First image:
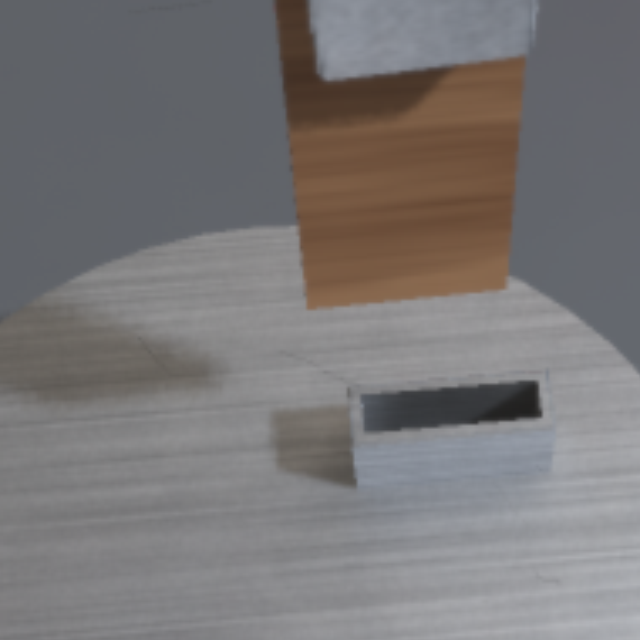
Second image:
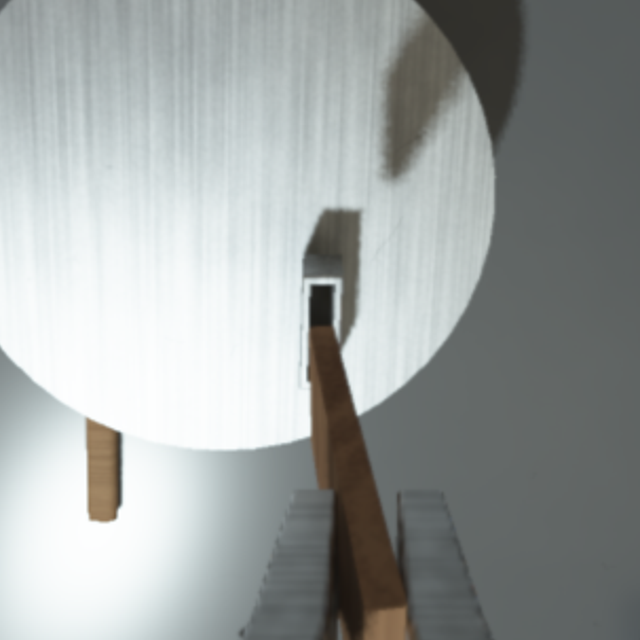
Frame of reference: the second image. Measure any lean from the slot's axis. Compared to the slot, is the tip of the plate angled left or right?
Left.
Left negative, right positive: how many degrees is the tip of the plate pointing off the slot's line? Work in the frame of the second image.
-6.0°
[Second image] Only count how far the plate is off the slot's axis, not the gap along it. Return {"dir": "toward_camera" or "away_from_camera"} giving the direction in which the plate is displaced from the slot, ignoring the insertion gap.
{"dir": "toward_camera"}
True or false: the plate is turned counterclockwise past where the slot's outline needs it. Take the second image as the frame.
True
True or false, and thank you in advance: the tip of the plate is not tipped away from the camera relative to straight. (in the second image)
True
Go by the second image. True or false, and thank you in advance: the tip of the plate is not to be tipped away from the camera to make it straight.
False
